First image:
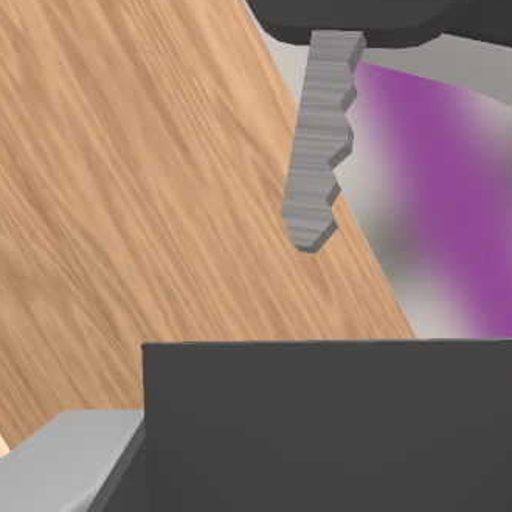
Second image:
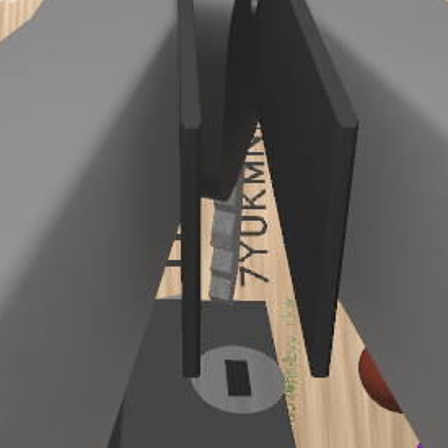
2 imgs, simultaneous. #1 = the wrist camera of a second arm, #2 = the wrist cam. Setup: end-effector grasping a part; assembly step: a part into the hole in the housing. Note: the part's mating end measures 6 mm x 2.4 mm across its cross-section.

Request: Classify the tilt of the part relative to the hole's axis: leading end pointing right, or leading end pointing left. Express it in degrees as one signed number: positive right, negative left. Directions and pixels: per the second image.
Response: -1
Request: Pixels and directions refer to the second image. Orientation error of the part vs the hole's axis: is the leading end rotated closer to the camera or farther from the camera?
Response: Farther
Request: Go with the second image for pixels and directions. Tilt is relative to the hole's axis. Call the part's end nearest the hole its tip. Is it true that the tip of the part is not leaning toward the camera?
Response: Yes
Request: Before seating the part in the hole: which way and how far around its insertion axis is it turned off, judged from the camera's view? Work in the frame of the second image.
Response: clockwise 17°
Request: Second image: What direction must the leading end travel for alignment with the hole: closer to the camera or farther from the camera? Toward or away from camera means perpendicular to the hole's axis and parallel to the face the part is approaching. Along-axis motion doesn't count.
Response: Closer
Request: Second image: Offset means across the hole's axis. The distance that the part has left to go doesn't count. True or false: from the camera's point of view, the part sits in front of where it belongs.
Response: False
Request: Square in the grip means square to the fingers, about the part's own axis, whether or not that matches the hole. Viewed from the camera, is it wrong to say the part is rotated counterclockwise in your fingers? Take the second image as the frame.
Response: Yes
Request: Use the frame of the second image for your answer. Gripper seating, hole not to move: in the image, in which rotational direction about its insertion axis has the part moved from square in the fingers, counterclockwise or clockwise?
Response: Clockwise
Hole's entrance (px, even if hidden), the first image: (313, 353)
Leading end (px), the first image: (304, 249)
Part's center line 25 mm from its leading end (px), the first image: (349, 1)
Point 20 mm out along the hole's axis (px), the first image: (311, 168)
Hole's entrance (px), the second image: (237, 377)
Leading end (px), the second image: (222, 298)
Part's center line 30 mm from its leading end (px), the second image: (233, 90)
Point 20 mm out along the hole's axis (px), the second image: (243, 237)
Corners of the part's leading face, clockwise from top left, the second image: (215, 290), (234, 295), (230, 306), (211, 301)
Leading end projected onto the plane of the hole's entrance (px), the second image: (220, 372)
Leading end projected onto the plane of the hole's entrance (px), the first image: (305, 351)
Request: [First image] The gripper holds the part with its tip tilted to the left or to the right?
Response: The tip is tilted to the left.
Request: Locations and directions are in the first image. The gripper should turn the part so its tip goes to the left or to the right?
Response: So the tip goes to the right.
